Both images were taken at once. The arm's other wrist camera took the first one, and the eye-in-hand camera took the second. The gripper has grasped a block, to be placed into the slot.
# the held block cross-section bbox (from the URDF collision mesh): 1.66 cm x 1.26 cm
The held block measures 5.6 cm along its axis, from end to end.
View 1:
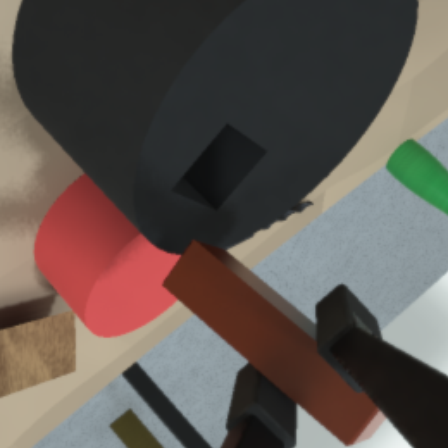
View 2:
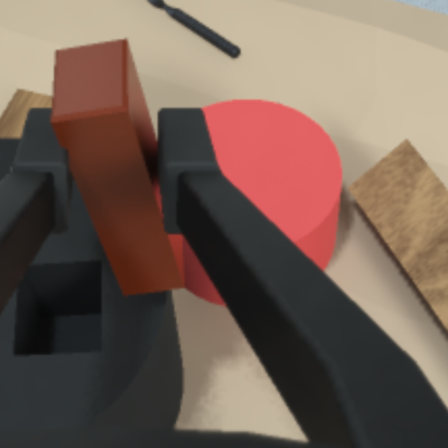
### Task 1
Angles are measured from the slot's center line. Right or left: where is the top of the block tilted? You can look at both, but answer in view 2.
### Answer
left
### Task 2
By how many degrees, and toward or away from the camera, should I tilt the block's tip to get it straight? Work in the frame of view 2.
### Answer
2 degrees, away from the camera.
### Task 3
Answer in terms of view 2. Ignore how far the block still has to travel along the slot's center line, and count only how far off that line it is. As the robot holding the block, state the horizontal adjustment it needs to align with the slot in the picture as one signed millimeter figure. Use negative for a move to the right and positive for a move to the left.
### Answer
+22 mm
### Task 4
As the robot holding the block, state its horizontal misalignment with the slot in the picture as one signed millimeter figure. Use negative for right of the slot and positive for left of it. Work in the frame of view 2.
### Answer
-22 mm
